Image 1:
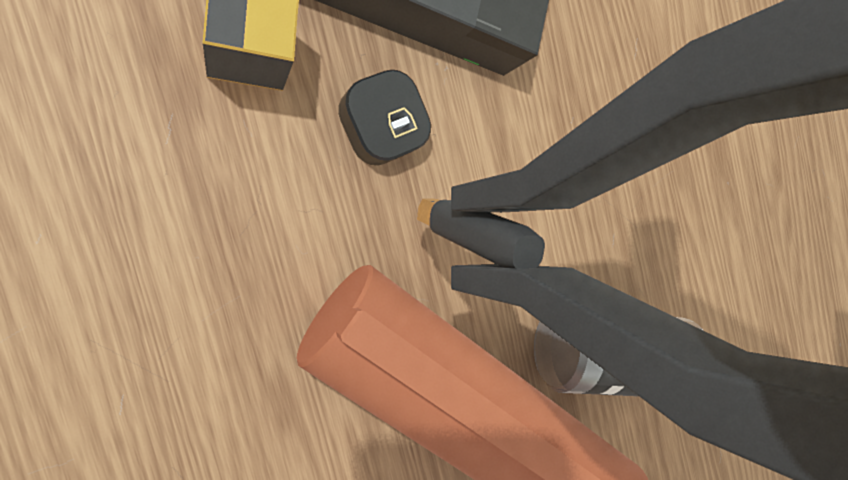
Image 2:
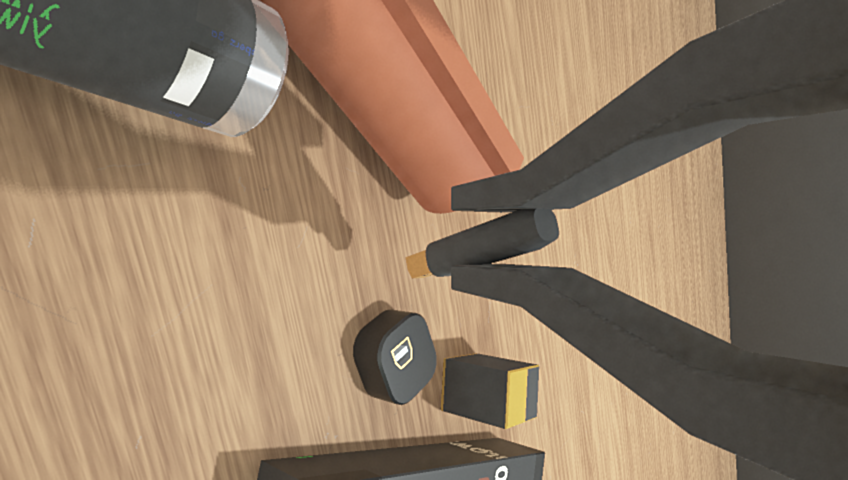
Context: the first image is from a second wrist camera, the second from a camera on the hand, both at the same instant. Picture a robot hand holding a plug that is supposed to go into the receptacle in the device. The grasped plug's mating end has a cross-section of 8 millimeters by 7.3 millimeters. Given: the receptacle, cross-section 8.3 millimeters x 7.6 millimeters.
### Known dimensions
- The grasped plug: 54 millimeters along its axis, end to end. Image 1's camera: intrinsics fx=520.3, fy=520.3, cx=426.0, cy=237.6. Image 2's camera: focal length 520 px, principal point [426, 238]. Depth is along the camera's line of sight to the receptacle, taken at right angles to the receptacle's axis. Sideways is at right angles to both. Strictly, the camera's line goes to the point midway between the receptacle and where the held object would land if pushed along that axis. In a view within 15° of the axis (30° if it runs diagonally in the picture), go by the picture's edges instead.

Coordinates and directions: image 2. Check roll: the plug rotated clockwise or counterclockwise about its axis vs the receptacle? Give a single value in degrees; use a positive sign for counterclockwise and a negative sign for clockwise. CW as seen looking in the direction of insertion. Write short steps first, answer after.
Across its tip, its midline runs from [414, 256] to [417, 278]
Matched to the receptacle, that would run from [410, 258] to [421, 277]
So it's rolled about 25° clockwise
Answer: -25
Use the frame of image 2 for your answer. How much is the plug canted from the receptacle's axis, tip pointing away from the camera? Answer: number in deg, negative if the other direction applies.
11
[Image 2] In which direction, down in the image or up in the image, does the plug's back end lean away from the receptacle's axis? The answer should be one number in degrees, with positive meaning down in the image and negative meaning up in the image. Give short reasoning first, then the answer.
Tip at [415, 267]
50 mm back along its center line: [535, 227]
If it were straight, that would be at [554, 276]
The difference has a component of 42.3 px up in the image
At about 3.72 px/mm, that's 42.3 / 3.72 = 11.4 mm
Its back end leans asin(11.4 / 50) = 13° that way, so its tip points down in the image
Answer: -13
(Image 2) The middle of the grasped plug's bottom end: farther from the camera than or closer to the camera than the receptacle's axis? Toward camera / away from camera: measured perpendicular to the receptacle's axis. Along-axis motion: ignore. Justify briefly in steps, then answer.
Image 2: tip at [415, 267], receptacle at [403, 354]
Image 1: tip at [428, 209], receptacle at [401, 121]
Let g be the gap along the axis, d the offset away from image 2's camera, and s the offset downward in image 2
s ≈ -29.7 mm
In image 2 it looks -1.7 mm out along the axis: 0.75 g + 0.66 d + 0.07 s = -1.7
In image 1 it looks -8.8 mm out along the axis: 0.38 g - 0.62 d + 0.69 s = -8.8
Solving: g = 11.1 mm, d = -12.1 mm
Answer: closer
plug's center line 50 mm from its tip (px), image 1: [520, 248]
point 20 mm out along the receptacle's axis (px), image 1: [421, 108]
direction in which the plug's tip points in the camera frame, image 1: [-0.47, -0.25, 0.85]
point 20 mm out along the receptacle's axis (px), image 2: [447, 363]
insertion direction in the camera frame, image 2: [-0.76, -0.01, 0.65]
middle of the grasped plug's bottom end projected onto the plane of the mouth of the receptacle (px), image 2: [392, 266]
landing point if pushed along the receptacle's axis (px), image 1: [417, 211]
